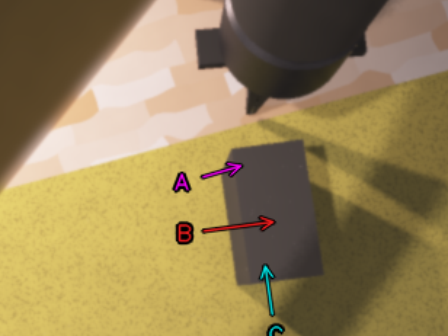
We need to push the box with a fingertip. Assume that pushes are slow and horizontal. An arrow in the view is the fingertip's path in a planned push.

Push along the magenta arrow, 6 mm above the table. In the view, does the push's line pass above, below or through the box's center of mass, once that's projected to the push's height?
Above it

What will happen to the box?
It slides, and turns clockwise by about 25° (seen from above).
